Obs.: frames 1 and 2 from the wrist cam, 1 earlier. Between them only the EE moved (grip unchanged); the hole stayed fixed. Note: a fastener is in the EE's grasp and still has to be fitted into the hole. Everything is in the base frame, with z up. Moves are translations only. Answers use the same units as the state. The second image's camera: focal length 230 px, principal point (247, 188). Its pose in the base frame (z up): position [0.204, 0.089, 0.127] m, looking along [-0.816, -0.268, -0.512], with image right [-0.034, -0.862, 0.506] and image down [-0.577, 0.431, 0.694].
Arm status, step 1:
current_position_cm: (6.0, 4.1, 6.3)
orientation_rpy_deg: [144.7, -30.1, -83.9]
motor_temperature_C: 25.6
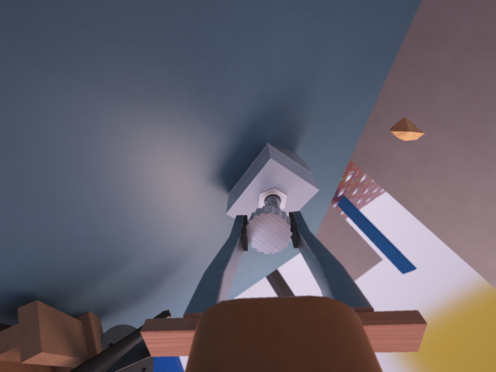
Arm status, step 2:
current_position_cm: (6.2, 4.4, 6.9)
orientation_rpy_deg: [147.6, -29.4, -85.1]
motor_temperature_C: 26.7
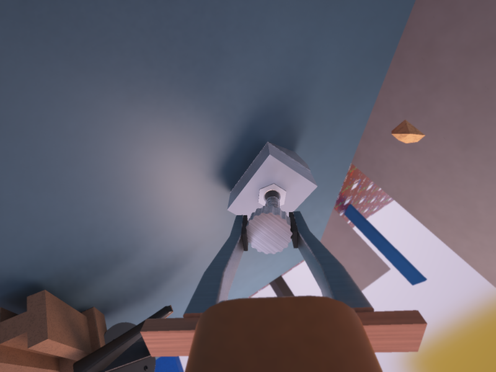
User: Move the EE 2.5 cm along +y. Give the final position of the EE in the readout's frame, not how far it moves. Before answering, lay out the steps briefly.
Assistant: Now at (6.2, 4.4, 6.9)
Move by (0.0, 2.5, 0.0)
x: 6.2 + 0.0 = 6.2
y: 4.4 + 2.5 = 6.9
z: 6.9 + 0.0 = 6.9
=> (6.2, 6.9, 6.9)

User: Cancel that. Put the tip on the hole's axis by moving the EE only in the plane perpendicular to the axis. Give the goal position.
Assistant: (6.1, 4.4, 6.9)

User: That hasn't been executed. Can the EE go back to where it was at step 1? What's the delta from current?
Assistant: (-0.2, -0.3, -0.6)
